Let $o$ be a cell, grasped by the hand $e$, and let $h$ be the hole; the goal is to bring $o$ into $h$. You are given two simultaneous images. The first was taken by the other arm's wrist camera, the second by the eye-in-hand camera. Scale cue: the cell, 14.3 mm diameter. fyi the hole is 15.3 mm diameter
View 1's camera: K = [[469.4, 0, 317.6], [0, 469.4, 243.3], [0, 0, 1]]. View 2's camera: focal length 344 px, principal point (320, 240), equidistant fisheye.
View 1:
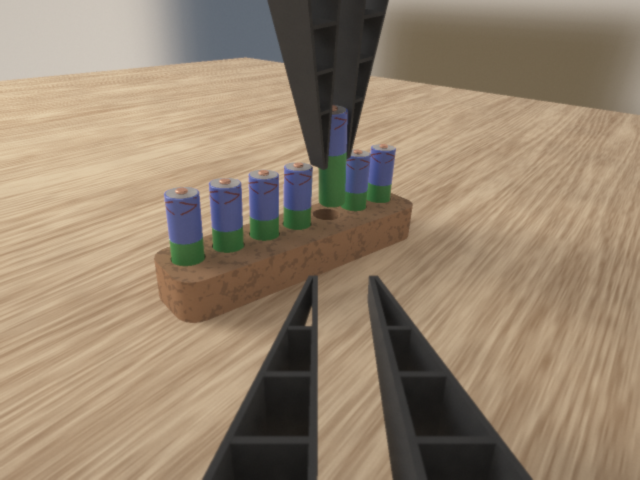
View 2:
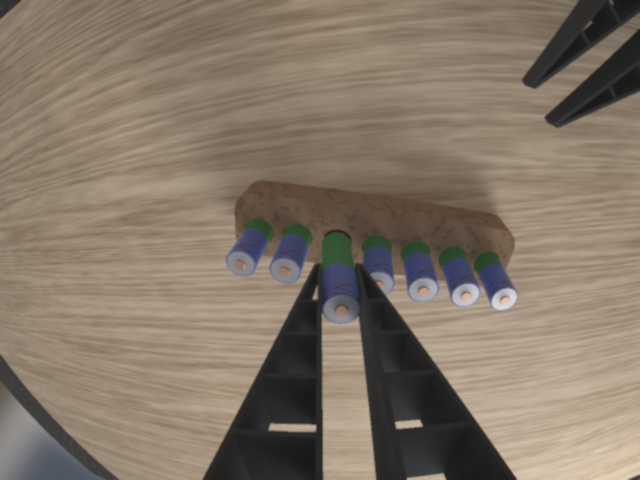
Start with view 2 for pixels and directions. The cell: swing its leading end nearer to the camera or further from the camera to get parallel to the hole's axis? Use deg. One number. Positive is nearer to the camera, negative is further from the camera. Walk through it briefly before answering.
Leading end at (335, 245)
50 mm back along its center line: (341, 309)
If it were straight, that would be at (324, 313)
The difference has a component of 6.2 px nearer to the camera
At about 2.07 px/mm, that's 6.2 / 2.07 = 3.0 mm
Its back end leans asin(3.0 / 50) = 3° that way, so its leading end points further from the camera
Answer: 3

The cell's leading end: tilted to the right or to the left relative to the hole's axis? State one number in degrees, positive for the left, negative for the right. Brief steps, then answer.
Leading end at (335, 245)
50 mm back along its center line: (341, 309)
If it were straight, that would be at (324, 313)
The difference has a component of 16.1 px to the right
At about 2.77 px/mm, that's 16.1 / 2.77 = 5.8 mm
Its back end leans asin(5.8 / 50) = 7° that way, so its leading end points to the left
Answer: 7

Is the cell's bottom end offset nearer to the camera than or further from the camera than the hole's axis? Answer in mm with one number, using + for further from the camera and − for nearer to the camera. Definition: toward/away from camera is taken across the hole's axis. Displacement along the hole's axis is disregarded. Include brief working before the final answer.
View 2: leading end at (335, 245), hole at (337, 242)
View 1: leading end at (331, 201), hole at (326, 214)
Let g be the gap along the axis, d the offset away from view 2's camera, and s the offset to the right in view 2
s ≈ -0.4 mm
In view 2 it looks 1.4 mm out along the axis: 0.5 g + 0.87 d = 1.4
In view 1 it looks 7.0 mm out along the axis: 0.91 g + 0.31 d - 0.27 s = 7.0
Solving: g = 8.7 mm, d = -3.4 mm
Answer: -3.4
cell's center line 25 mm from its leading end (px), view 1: (332, 158)
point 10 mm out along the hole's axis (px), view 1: (327, 197)
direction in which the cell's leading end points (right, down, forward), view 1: [0.01, 0.82, 0.57]
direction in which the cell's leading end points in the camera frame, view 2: [0.00, -0.45, 0.89]
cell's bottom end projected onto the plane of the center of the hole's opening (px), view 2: (337, 236)
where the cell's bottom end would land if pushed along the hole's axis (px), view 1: (331, 216)
